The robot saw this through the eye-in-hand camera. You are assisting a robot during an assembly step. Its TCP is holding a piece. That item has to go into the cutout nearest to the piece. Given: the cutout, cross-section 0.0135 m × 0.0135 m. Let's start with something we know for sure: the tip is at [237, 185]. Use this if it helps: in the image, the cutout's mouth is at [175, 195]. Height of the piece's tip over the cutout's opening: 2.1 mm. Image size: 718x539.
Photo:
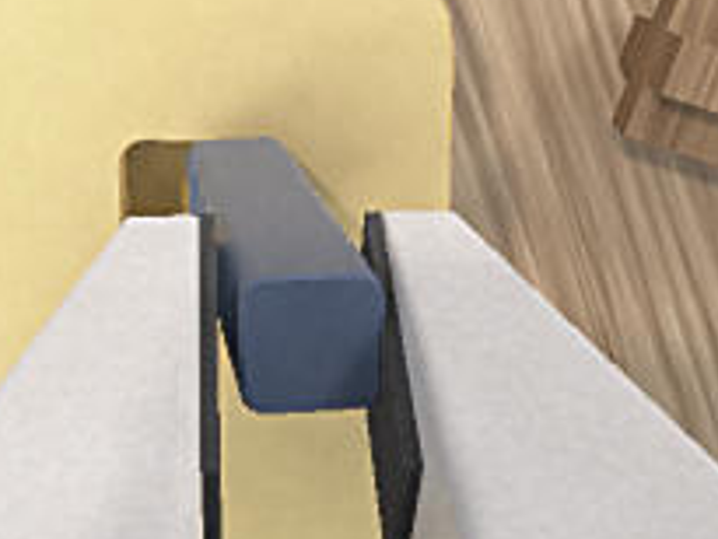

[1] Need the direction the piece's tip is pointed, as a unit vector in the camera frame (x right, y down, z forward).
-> [-0.08, -0.17, 0.98]

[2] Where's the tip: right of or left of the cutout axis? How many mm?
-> right, 6.8 mm

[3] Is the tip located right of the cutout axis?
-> yes

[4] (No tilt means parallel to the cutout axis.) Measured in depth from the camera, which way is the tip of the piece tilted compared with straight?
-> Away from the camera

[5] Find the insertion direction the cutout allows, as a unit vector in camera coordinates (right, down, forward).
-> [0.11, -0.18, 0.98]

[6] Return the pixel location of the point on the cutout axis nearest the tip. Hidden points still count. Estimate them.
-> [173, 200]

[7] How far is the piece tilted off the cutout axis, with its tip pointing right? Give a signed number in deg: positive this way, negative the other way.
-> -10.1

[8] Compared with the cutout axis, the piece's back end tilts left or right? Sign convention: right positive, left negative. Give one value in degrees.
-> 10.1

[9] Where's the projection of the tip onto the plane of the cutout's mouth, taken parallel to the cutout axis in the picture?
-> [238, 181]

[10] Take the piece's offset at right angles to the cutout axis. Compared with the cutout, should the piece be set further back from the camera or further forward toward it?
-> Further back

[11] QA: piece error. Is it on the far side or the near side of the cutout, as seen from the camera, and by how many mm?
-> Near side, 4.1 mm

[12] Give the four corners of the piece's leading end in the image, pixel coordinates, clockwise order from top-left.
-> [187, 139], [286, 135], [287, 230], [189, 235]

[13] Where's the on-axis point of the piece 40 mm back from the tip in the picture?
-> [295, 308]

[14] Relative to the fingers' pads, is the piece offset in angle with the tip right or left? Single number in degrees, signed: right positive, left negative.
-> -5.8

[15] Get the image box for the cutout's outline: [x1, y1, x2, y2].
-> [119, 140, 231, 249]
